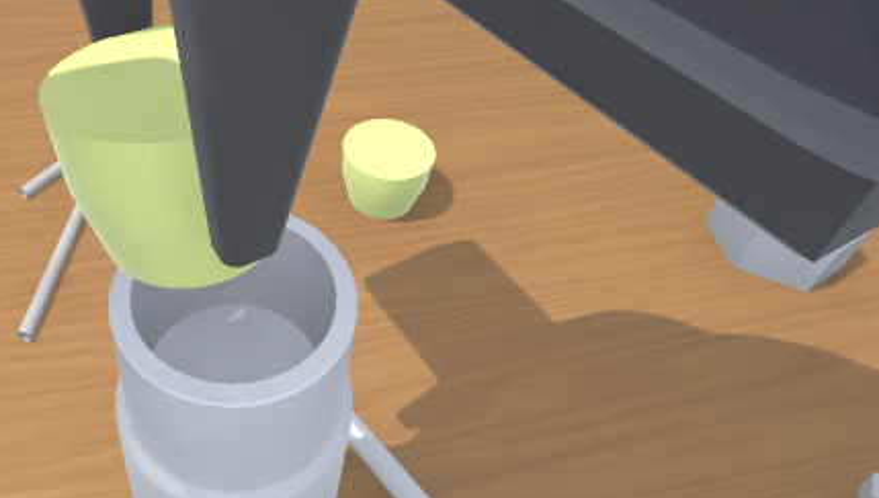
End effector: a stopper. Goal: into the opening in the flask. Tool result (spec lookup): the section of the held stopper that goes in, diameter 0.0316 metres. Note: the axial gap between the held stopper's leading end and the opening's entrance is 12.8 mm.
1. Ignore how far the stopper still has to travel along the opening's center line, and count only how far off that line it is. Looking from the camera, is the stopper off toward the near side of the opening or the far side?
Far side

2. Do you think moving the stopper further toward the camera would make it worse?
No

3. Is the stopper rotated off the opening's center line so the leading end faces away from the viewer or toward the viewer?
toward

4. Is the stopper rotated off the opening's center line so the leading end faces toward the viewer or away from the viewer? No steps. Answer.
toward

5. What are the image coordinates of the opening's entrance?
(233, 291)

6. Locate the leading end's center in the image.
(193, 229)

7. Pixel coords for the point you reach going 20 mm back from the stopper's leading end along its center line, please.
(176, 108)

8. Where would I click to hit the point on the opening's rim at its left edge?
(130, 295)

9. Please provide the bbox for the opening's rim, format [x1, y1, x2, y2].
[130, 215, 336, 383]

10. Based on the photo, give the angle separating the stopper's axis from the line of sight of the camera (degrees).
52°

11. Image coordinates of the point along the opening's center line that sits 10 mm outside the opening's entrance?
(232, 248)

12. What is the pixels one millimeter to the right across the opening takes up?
6.5

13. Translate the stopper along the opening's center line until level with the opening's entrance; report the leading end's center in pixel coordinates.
(196, 284)

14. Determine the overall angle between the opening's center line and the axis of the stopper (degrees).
11°
